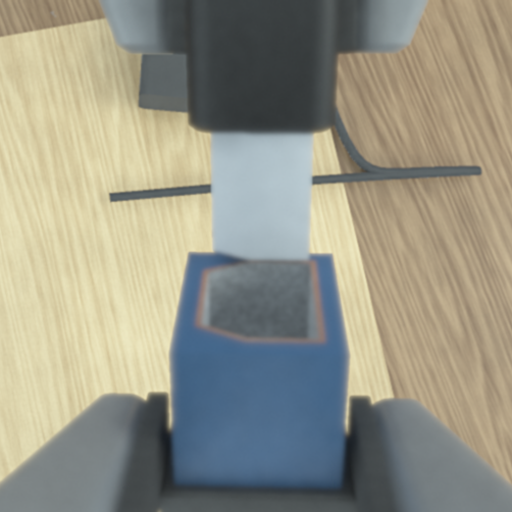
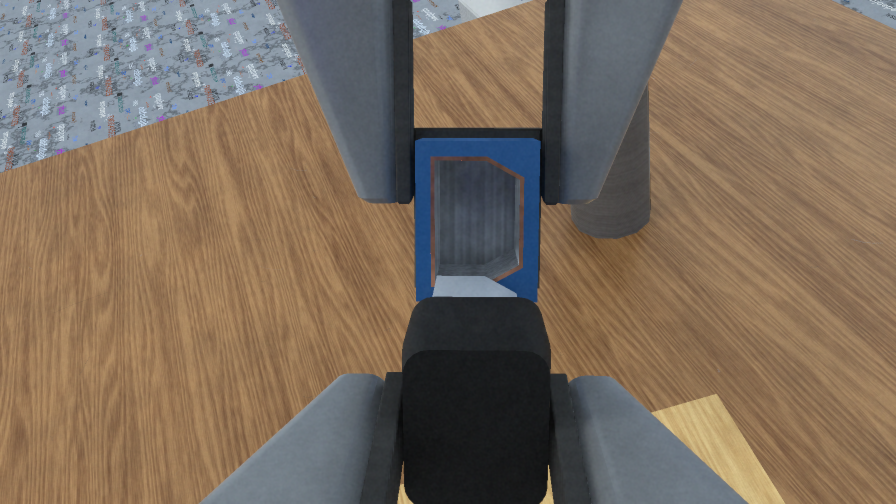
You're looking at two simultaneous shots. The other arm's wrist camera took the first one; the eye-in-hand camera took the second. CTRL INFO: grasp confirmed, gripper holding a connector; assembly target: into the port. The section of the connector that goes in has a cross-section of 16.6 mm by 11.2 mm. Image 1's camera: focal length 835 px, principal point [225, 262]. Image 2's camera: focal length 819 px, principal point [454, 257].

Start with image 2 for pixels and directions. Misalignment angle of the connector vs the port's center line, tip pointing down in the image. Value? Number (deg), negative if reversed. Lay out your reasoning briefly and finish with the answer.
Tip at [476, 332]
30 mm back along its center line: [475, 416]
If it were straight, that would be at [475, 405]
The difference has a component of 11.2 px down in the image
At about 8.98 px/mm, that's 11.2 / 8.98 = 1.2 mm
Its back end leans asin(1.2 / 30) = 2° that way, so its tip points up in the image
=> -2

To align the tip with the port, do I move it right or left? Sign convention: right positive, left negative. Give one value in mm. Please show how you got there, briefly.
Tip at [476, 332], port at [477, 222]
Gap along the axis ≈ 0.5 mm
Pushed straight in, it lands at [476, 331]
Its miss has a component of 0.1 px left
Scale that way ≈ 7.09 px/mm
Offset = 0.1 / 7.09 = 0.0 mm
=> 0.0

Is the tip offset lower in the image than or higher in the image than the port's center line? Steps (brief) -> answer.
Tip at [476, 332], port at [477, 222]
Gap along the axis ≈ 0.5 mm
Pushed straight in, it lands at [476, 331]
Its miss has a component of 108.6 px down in the image
Scale that way ≈ 6.95 px/mm
Offset = 108.6 / 6.95 = 15.6 mm
=> Lower
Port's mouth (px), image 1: [259, 297]
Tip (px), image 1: [260, 234]
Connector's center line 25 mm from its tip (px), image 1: [262, 27]
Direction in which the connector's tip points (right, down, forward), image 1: [0.01, 0.92, 0.40]
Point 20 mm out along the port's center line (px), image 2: [476, 245]
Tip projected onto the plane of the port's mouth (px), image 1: [260, 238]
